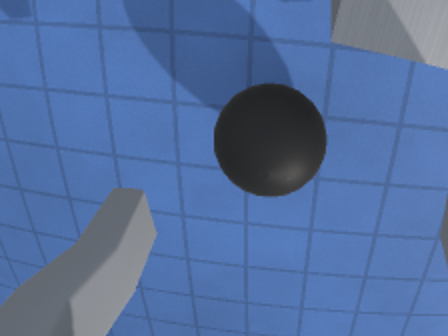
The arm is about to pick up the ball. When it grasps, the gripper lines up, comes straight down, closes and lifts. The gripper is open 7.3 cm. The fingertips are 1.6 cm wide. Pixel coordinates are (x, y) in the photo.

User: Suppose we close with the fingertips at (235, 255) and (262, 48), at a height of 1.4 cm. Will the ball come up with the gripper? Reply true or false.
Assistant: true
